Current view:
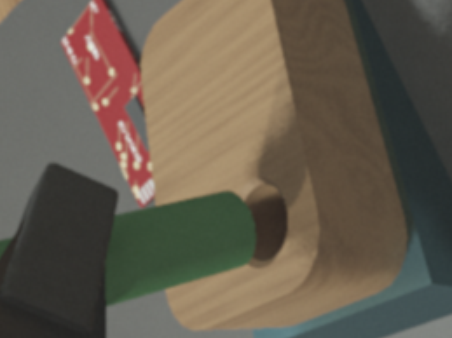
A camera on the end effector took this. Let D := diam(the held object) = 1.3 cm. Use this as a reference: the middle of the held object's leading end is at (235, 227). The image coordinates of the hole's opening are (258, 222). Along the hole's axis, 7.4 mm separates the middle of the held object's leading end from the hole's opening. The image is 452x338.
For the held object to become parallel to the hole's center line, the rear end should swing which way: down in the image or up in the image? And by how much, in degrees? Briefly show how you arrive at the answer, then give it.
Leading end at (235, 227)
20 mm back along its center line: (136, 253)
If it were straight, that would be at (140, 221)
The difference has a component of 31.6 px down in the image
At about 6.61 px/mm, that's 31.6 / 6.61 = 4.8 mm
Its rear end leans asin(4.8 / 20) = 14° that way, so its leading end points up in the image
Answer: 14° up

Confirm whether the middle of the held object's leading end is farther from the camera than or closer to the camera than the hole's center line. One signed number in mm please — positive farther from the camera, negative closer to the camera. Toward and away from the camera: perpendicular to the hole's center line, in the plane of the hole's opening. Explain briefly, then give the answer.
Leading end at (235, 227), hole at (258, 222)
Gap along the axis ≈ 7.4 mm
Pushed straight in, it lands at (267, 229)
Its miss has a component of 9.2 px closer to the camera
Scale that way ≈ 3.67 px/mm
Offset = 9.2 / 3.67 = 2.5 mm
Answer: -2.5
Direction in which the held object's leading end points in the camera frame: [0.79, 0.00, 0.61]
